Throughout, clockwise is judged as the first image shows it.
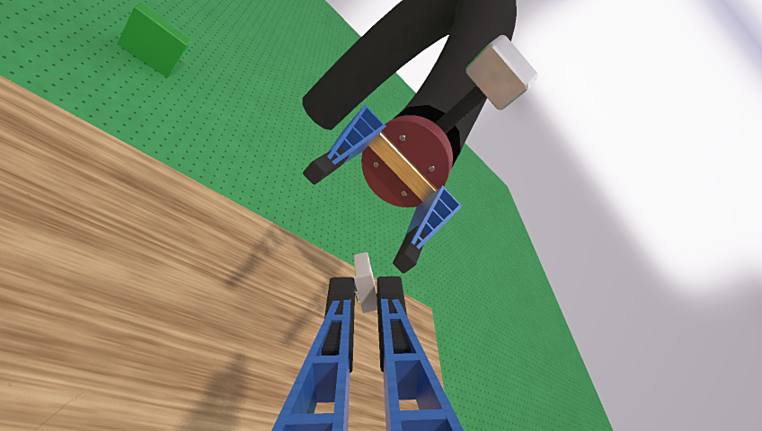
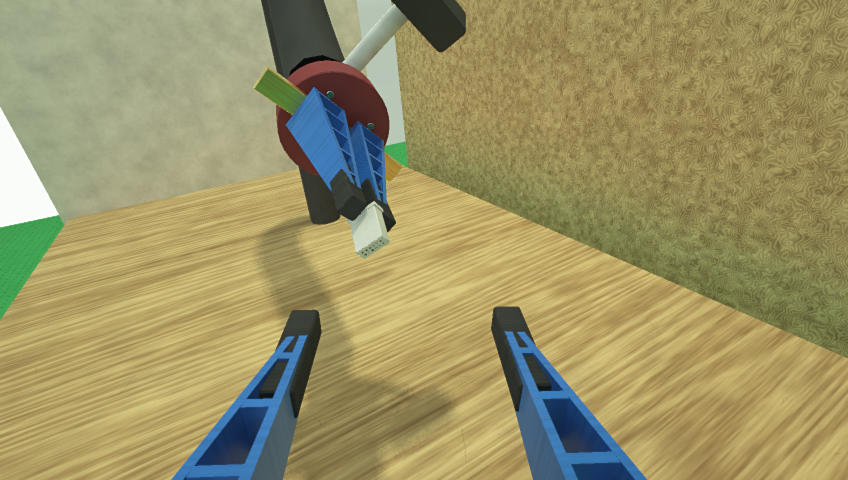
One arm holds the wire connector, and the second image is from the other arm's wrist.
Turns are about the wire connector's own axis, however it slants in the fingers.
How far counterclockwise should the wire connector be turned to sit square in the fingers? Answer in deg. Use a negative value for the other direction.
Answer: -11
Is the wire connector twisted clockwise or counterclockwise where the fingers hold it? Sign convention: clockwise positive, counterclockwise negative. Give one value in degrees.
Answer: -11
